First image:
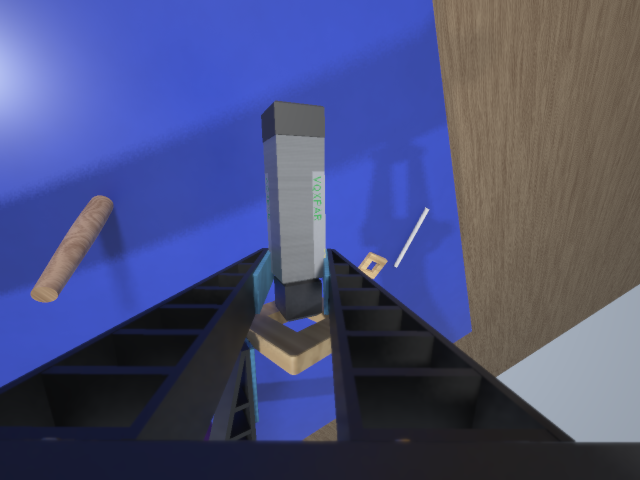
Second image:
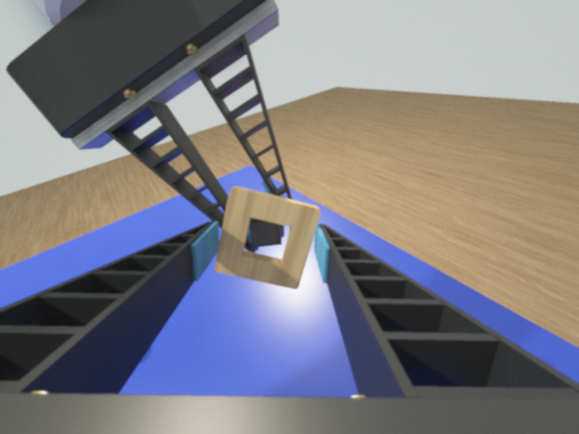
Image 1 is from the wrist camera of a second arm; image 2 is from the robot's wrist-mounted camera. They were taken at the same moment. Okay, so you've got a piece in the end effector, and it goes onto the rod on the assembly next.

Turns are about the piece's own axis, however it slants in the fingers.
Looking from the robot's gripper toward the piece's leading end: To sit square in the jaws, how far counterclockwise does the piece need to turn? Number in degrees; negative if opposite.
13
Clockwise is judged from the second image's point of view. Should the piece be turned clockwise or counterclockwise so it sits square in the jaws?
Counterclockwise
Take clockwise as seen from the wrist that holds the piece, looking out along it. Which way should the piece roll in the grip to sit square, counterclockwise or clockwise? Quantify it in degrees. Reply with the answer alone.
13° counterclockwise
